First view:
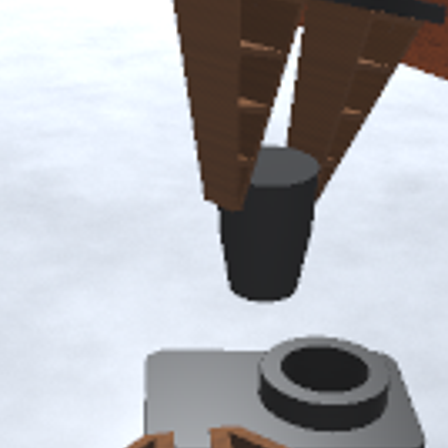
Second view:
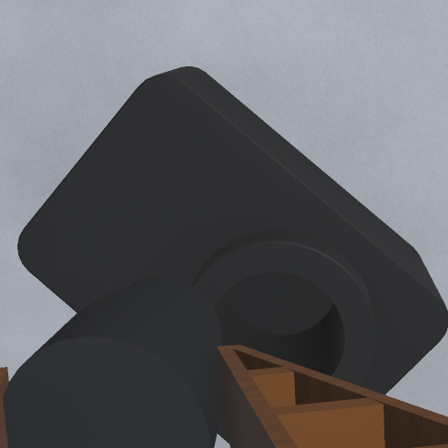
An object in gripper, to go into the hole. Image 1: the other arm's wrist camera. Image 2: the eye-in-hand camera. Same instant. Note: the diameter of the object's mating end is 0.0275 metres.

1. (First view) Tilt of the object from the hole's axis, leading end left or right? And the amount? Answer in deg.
1° right
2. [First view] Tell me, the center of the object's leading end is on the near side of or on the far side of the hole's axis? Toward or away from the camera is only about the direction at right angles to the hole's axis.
Near side
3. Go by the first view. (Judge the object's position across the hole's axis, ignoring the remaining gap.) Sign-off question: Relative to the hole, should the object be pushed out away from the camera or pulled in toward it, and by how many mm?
Out away from the camera, 6.8 mm
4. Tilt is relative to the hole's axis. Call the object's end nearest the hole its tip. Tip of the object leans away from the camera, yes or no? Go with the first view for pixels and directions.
Yes
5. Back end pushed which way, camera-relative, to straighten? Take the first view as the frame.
Away from the camera.
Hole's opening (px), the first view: (324, 368)
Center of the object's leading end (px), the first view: (263, 284)
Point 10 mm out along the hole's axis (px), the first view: (327, 341)
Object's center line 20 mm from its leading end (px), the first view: (265, 225)
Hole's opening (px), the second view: (276, 336)
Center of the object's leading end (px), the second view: (162, 333)
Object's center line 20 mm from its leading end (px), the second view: (136, 380)
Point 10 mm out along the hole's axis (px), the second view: (274, 354)
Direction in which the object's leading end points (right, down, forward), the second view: [0.23, -0.19, 0.95]
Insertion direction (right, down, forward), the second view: [0.19, -0.17, 0.97]
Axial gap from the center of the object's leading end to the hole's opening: 31.4 mm
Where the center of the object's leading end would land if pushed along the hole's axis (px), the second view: (186, 281)
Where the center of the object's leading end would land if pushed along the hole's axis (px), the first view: (257, 374)
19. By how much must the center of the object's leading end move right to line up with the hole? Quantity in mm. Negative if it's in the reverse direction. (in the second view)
+21.1
